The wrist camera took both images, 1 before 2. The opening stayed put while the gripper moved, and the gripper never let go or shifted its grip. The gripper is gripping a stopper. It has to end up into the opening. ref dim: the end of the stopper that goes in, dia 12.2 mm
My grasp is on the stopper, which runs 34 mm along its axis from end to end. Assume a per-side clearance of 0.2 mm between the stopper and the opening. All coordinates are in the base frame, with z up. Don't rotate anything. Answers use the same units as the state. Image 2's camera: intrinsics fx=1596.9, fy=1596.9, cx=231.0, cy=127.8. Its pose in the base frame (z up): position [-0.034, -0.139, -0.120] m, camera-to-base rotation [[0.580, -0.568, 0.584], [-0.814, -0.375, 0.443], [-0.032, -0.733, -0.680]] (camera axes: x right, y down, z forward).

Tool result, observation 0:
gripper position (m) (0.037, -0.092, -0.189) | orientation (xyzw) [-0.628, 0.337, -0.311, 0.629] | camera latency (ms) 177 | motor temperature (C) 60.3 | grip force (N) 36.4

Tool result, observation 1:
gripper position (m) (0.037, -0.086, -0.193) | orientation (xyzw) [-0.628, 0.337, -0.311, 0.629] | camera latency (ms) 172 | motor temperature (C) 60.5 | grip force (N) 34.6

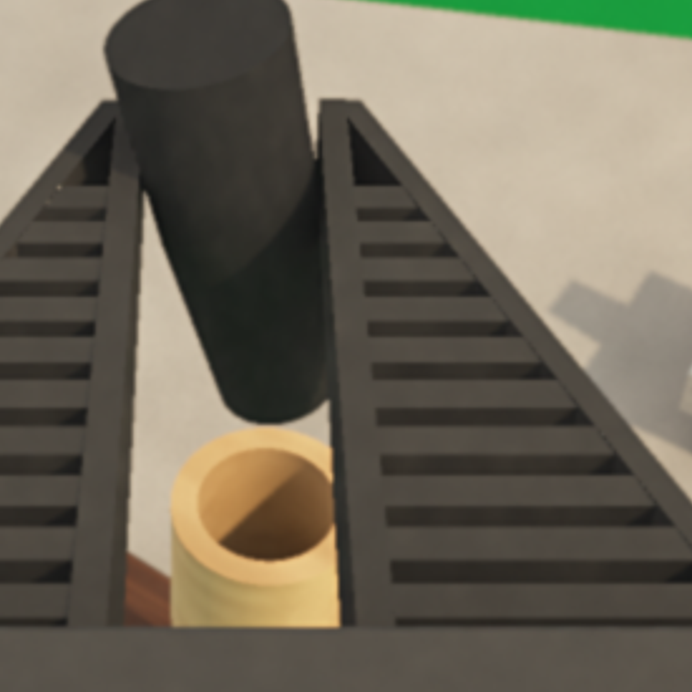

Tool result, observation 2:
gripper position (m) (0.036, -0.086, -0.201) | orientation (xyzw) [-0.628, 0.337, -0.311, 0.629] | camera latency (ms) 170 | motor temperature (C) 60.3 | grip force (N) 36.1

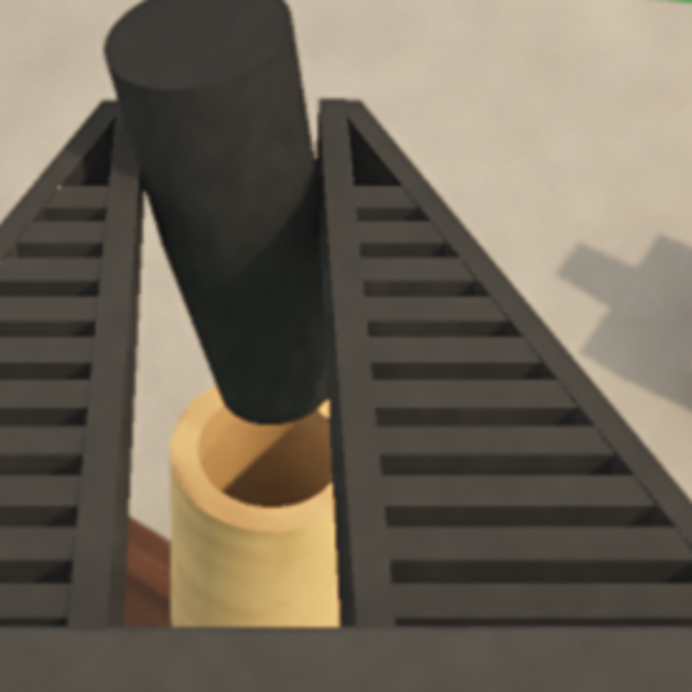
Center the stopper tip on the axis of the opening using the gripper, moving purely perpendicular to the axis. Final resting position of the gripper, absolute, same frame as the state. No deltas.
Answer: (0.039, -0.083, -0.201)
